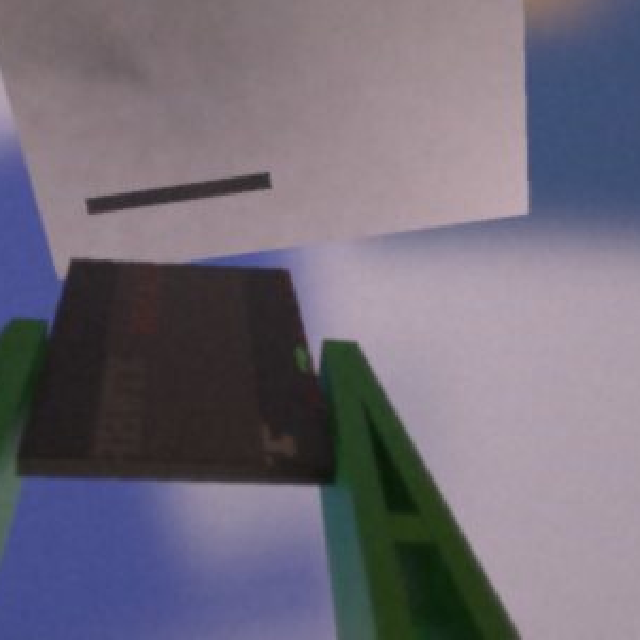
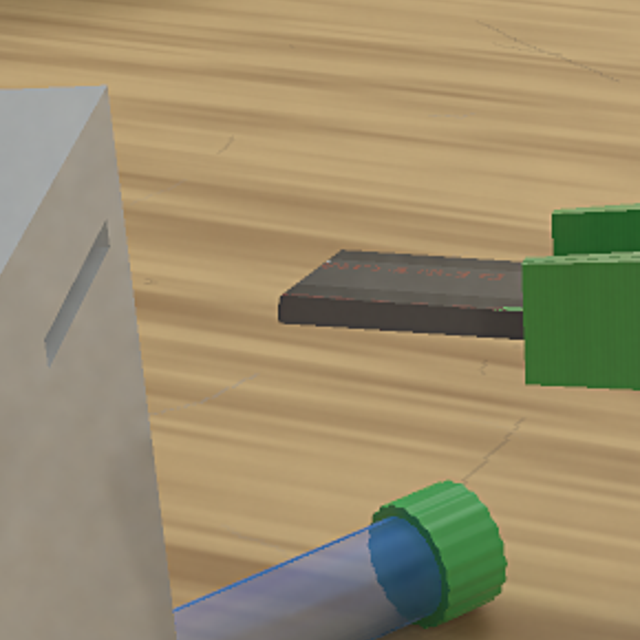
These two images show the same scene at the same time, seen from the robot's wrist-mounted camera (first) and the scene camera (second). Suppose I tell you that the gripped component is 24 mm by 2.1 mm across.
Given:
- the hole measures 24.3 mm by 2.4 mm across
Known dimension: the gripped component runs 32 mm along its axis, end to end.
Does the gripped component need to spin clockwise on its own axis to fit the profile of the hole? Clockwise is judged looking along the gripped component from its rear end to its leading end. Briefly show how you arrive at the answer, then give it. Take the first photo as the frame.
Across its leading end, its midline runs from (70, 265) to (288, 276)
Matched to the hole, that would run from (73, 289) to (287, 252)
So it's rolled about 14° clockwise
Answer: no

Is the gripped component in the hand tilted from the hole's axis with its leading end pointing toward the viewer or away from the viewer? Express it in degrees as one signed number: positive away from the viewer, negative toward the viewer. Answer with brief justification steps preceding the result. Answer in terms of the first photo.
Leading end at (180, 271)
30 mm back along its center line: (179, 454)
If it were straight, that would be at (161, 484)
The difference has a component of 30.1 px toward the viewer
At about 9.84 px/mm, that's 30.1 / 9.84 = 3.1 mm
Its rear end leans asin(3.1 / 30) = 6° that way, so its leading end points away from the viewer
Answer: 6

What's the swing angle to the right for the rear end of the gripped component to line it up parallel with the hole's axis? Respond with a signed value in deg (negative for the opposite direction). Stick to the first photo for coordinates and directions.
-2

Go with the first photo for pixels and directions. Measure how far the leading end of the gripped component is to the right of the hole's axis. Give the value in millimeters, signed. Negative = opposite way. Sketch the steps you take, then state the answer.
Leading end at (180, 271), hole at (178, 193)
Gap along the axis ≈ 18.0 mm
Pushed straight in, it lands at (187, 194)
Its miss has a component of 9.5 px to the right
Scale that way ≈ 7.7 px/mm
Offset = 9.5 / 7.7 = 1.2 mm
Answer: 1.2

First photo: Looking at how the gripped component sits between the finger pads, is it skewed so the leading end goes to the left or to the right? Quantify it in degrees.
3° left
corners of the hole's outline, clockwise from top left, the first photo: (84, 198), (269, 172), (272, 188), (88, 215)
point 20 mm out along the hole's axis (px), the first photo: (168, 280)
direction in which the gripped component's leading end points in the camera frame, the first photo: [-0.06, -0.30, 0.95]
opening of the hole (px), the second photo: (78, 291)
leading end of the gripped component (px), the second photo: (309, 284)
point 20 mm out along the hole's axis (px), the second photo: (337, 280)
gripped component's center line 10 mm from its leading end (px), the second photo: (439, 293)
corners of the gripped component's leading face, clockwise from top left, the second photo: (278, 294), (339, 249), (337, 275), (277, 323)
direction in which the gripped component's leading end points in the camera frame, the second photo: [-0.99, -0.07, 0.08]
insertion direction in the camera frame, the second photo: [-1.00, 0.04, 0.05]
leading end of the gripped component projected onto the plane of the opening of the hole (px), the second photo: (75, 294)

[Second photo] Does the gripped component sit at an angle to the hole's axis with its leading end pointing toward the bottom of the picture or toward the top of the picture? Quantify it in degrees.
6° up

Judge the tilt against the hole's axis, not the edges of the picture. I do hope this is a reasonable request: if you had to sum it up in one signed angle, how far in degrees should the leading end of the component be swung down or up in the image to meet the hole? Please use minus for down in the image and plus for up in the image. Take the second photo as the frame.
-6°
